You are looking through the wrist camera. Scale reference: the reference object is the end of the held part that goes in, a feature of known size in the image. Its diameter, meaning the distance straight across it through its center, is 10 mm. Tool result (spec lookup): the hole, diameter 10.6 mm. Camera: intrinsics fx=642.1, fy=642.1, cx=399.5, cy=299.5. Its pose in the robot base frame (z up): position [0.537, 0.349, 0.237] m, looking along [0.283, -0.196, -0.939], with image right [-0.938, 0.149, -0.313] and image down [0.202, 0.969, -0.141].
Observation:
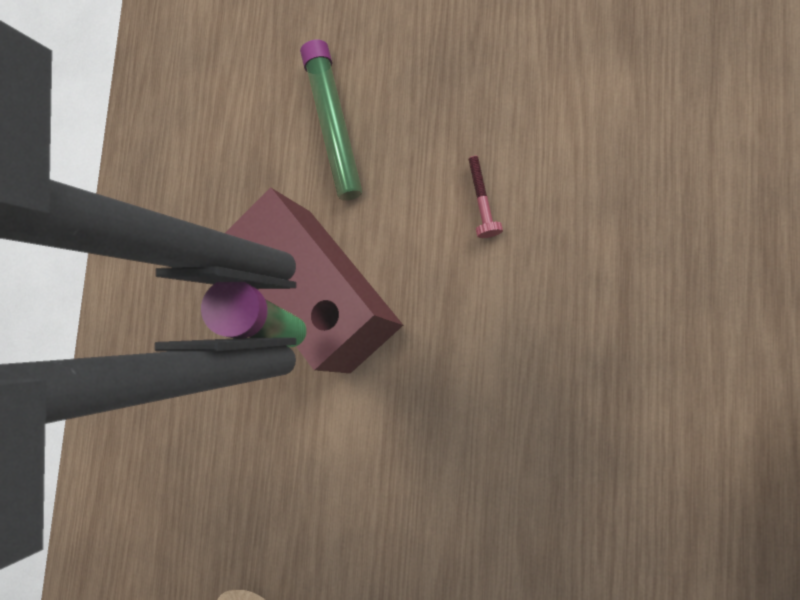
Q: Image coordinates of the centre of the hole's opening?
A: (324, 315)
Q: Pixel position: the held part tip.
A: (291, 331)
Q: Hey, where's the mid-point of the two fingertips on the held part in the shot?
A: (272, 313)
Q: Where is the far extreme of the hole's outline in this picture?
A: (311, 312)
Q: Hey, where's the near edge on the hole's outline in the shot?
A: (338, 318)
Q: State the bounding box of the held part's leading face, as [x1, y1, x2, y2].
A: [276, 317, 305, 345]
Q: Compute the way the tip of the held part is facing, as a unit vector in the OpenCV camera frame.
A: [0.02, 0.12, 0.99]
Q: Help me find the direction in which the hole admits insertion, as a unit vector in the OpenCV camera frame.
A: [0.31, 0.14, 0.94]
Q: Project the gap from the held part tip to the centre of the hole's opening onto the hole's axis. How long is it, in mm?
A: 22.4 mm
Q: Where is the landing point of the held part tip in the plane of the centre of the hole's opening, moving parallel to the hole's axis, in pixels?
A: (322, 337)
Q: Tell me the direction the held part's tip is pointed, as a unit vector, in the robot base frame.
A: [0.29, -0.07, -0.95]
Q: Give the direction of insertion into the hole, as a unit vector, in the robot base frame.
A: [0.00, 0.00, -1.00]
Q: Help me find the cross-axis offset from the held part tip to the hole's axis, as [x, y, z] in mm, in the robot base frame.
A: [-2.1, -7.5, 0.0]
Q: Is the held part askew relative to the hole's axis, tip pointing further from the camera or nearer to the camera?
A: further
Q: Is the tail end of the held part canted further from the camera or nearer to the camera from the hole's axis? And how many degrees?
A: nearer, 17°
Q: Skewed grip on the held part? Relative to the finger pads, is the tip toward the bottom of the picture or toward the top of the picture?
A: down
